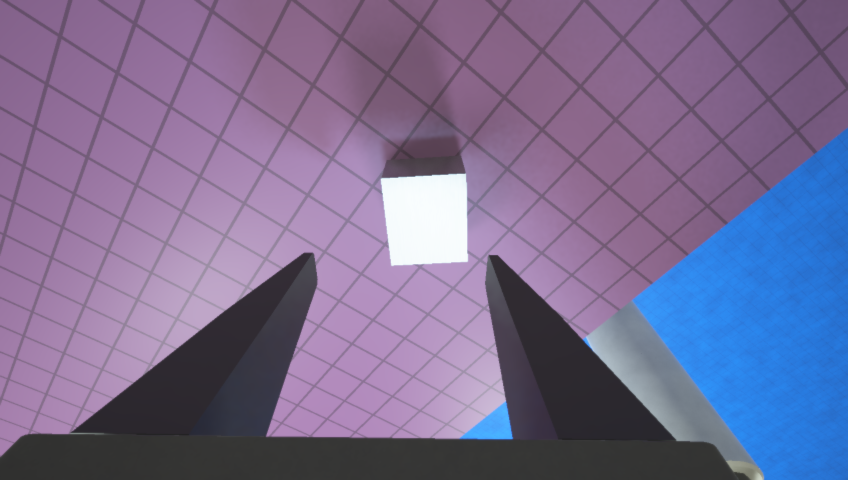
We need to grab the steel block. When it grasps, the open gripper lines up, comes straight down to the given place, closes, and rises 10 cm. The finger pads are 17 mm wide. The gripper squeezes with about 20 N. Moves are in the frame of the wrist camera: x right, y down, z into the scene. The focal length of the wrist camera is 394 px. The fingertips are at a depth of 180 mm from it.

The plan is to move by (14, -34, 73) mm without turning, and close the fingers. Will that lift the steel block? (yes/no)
yes

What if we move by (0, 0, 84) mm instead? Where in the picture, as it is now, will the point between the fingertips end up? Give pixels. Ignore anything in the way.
(408, 259)

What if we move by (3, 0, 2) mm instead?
(406, 267)
